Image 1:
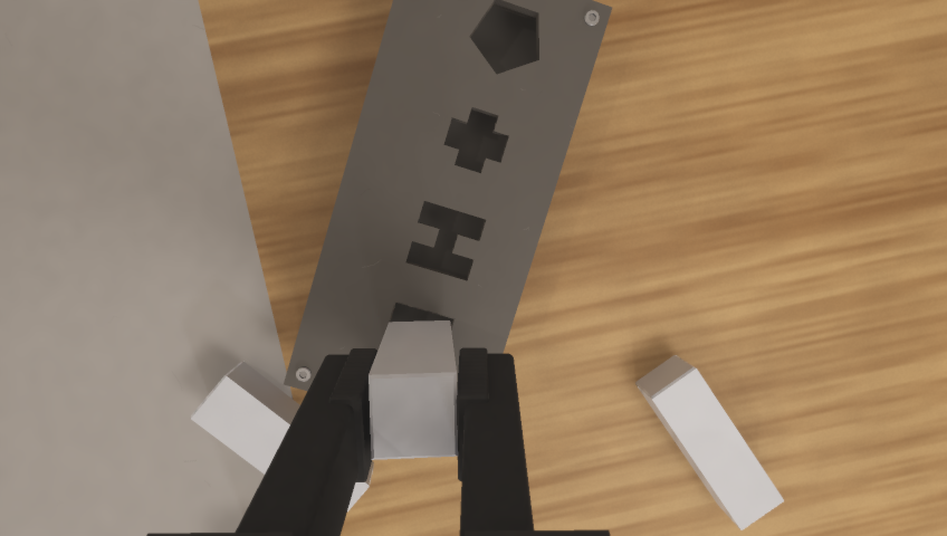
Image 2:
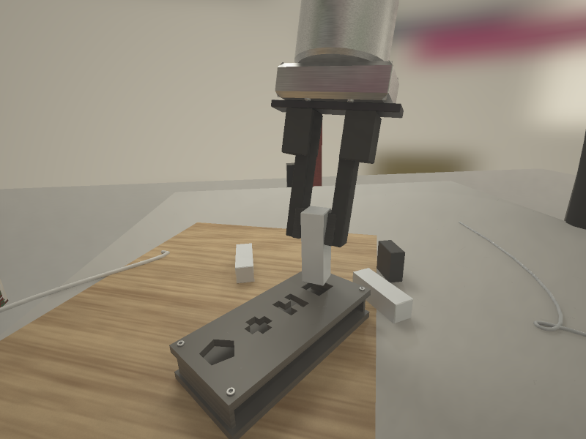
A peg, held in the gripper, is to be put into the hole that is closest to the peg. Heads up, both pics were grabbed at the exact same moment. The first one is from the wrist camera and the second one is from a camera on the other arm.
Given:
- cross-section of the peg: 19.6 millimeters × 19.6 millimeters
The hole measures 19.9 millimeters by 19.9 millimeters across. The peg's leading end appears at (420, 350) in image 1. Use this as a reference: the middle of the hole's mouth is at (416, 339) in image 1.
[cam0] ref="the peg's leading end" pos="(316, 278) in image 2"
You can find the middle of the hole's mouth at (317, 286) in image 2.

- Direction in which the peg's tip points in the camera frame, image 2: [0.03, 0.95, 0.32]
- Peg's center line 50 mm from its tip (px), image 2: (316, 225)
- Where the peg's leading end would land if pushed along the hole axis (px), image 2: (316, 285)
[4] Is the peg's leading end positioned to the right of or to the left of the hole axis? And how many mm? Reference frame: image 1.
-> Right, 1.5 mm
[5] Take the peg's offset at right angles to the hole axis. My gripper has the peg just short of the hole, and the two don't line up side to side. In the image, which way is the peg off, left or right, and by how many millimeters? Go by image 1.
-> Right, 1.5 mm
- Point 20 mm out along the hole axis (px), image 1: (414, 353)
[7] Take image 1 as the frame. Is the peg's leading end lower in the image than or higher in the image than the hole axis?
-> Lower
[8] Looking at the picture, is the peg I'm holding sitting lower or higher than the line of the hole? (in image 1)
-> lower
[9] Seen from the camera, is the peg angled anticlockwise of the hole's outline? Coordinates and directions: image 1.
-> Yes
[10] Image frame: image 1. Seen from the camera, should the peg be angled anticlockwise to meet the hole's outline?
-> No
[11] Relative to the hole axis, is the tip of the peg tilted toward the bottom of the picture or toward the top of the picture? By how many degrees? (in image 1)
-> 0 degrees
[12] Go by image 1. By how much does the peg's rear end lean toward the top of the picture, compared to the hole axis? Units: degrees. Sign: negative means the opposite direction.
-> 0
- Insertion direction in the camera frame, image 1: [-0.07, -0.11, 0.99]
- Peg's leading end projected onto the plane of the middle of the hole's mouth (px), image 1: (420, 345)
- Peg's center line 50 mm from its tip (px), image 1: (415, 398)
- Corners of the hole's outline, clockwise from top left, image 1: (395, 302), (453, 319), (436, 375), (378, 359)
